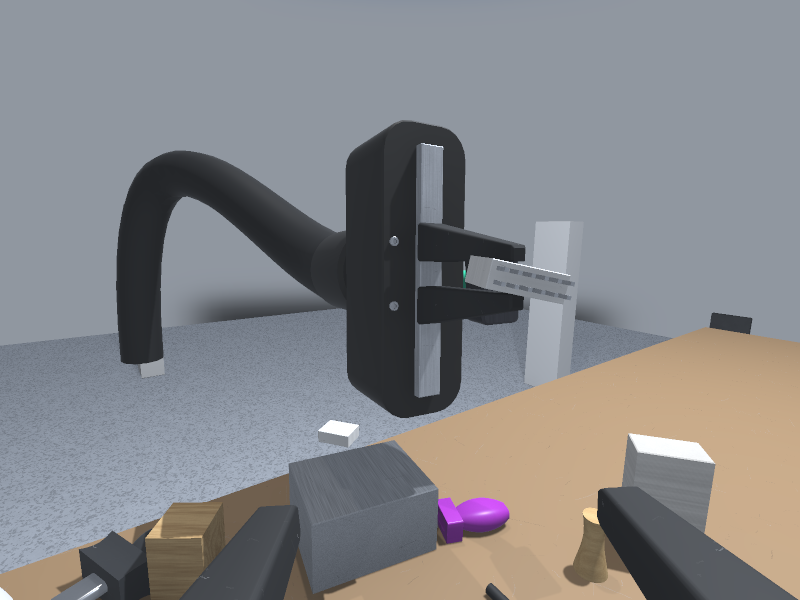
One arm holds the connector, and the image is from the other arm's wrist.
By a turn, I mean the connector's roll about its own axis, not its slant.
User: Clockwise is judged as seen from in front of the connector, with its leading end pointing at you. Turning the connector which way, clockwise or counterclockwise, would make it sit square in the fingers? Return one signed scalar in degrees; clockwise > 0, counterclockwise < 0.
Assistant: -11.2
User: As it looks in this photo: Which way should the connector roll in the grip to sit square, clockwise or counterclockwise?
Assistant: counterclockwise
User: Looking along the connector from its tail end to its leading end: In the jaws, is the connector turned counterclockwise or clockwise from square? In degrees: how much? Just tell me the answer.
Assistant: 11.2° counterclockwise
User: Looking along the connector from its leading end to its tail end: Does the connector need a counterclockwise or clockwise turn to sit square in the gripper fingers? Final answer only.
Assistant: counterclockwise
